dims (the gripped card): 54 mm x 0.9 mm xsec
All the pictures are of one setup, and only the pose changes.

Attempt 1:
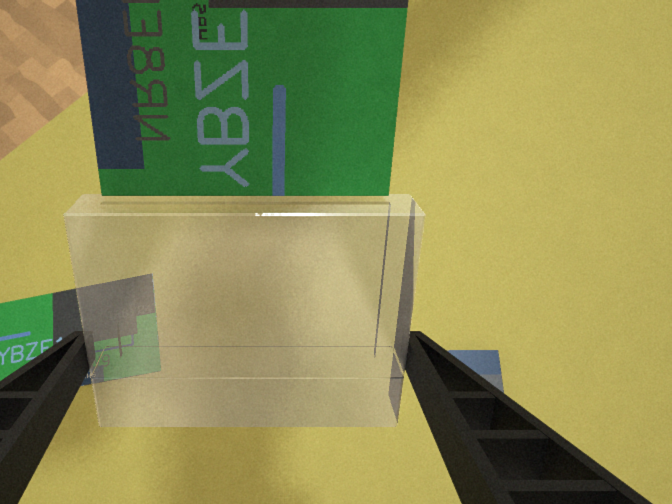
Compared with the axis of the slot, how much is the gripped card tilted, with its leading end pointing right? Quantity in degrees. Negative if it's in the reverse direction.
0
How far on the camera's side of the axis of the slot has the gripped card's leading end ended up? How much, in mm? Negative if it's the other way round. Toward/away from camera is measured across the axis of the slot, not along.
0
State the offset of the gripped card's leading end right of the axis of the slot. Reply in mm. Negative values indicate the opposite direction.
0
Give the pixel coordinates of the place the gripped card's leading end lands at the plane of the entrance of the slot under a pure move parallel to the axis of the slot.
(245, 203)

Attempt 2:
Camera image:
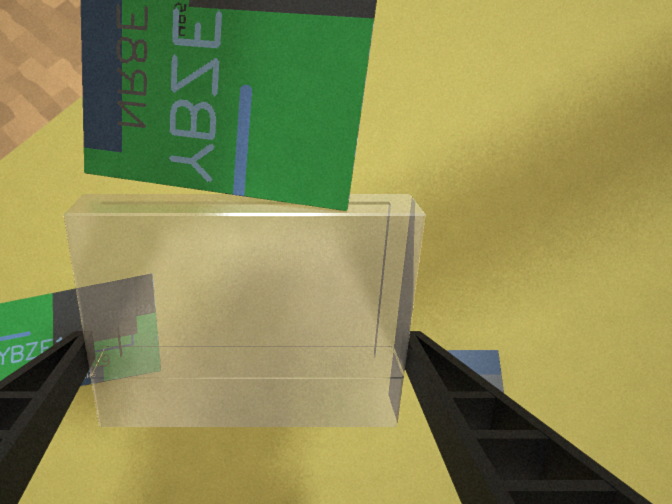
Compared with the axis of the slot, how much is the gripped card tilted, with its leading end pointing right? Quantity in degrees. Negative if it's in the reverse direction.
-6
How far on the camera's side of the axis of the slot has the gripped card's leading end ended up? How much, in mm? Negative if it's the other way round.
-3
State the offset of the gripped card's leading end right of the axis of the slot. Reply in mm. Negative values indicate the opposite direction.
-7
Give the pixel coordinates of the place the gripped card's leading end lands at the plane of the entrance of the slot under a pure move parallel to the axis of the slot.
(209, 199)

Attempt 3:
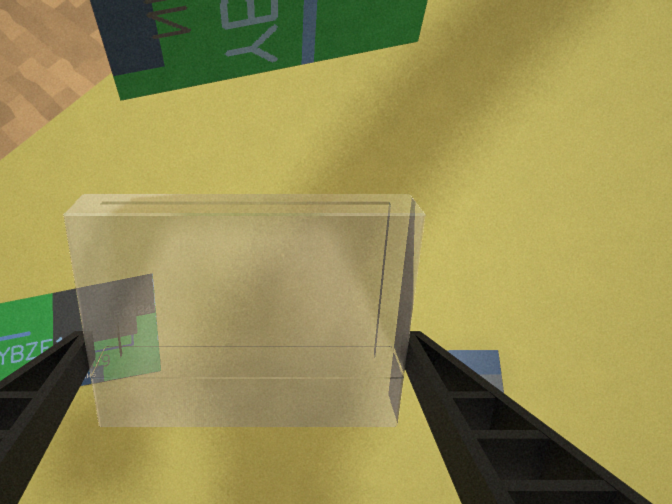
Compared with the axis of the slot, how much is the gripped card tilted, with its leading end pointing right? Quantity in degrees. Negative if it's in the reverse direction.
2
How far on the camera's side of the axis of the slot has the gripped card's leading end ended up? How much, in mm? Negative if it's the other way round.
-3
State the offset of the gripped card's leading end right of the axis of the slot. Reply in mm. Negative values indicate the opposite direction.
5
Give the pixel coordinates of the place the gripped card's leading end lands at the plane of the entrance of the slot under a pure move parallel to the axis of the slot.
(272, 198)

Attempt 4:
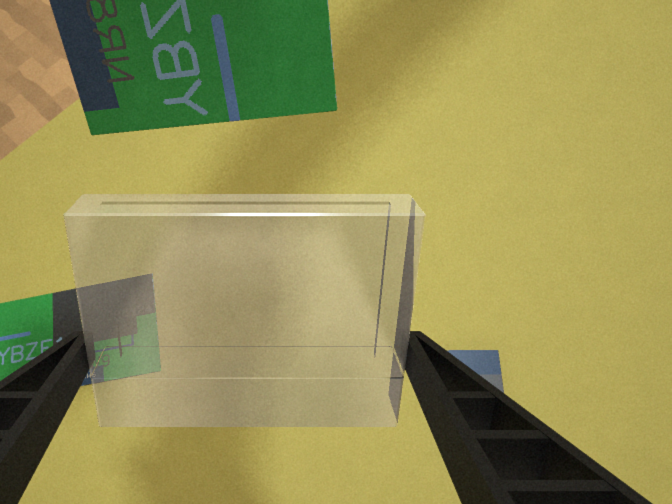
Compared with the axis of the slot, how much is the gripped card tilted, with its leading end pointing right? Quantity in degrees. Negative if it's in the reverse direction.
9
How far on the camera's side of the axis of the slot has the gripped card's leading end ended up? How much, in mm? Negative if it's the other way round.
-17
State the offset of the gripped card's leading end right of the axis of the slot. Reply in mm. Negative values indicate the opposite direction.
-7
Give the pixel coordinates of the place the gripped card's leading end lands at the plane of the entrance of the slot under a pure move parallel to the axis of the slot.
(209, 179)

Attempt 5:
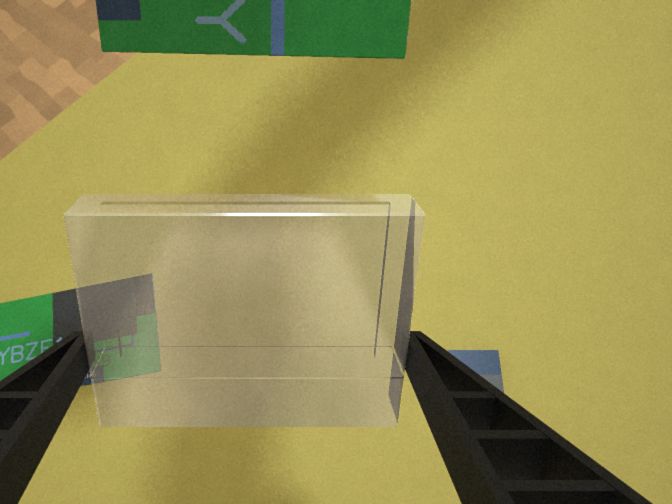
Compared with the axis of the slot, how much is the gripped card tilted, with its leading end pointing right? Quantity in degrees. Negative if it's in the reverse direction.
0
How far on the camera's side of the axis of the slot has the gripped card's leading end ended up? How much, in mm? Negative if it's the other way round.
0
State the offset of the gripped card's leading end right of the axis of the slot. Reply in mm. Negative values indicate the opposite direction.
0
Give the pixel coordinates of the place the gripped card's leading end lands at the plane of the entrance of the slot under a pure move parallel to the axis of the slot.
(245, 202)

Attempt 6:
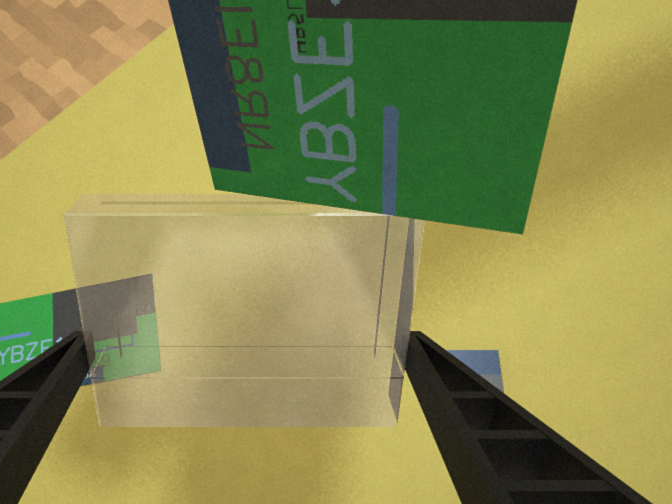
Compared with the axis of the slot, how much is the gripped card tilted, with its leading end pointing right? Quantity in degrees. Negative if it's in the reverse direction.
7
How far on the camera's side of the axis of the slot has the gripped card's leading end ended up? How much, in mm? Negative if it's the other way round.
10
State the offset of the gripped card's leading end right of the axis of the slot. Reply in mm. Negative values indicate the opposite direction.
20
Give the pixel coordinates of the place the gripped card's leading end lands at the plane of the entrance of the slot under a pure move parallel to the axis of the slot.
(352, 222)

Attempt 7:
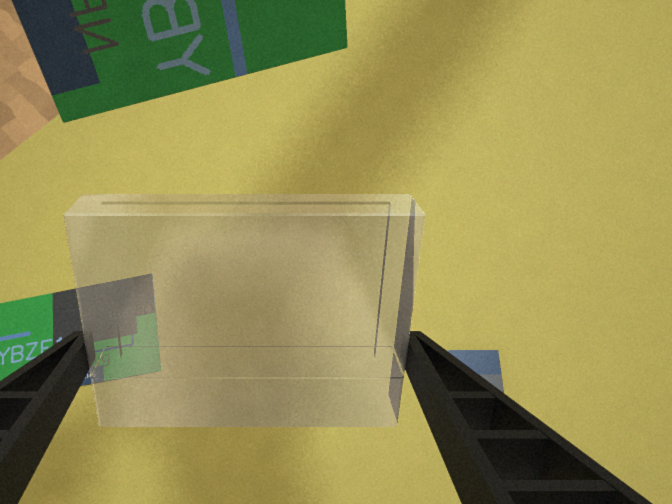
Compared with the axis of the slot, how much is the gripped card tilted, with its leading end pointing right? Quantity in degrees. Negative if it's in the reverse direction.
10
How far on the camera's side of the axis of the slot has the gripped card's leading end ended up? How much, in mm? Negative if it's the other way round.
-7
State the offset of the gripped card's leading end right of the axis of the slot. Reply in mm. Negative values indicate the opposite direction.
-6
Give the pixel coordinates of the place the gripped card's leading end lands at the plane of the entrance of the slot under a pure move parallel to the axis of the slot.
(213, 193)

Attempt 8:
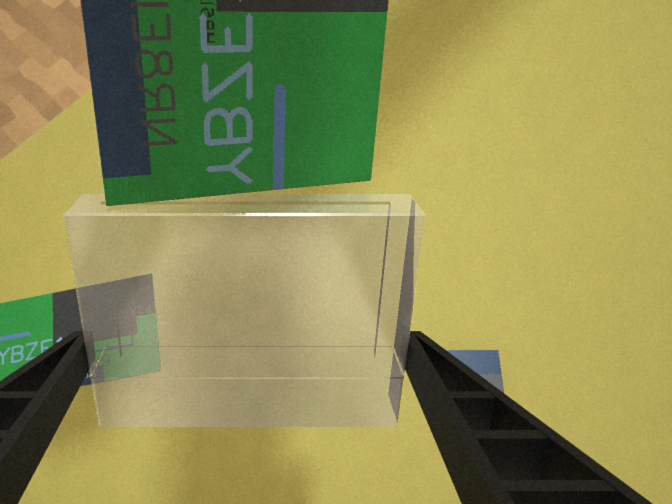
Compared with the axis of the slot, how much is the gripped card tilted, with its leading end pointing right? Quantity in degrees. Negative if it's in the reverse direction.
-1
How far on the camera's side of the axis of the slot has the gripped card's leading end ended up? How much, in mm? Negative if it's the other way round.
-4
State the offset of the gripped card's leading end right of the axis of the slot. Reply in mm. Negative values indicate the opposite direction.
0
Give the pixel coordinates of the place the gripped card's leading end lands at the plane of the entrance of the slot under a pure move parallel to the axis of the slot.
(247, 196)
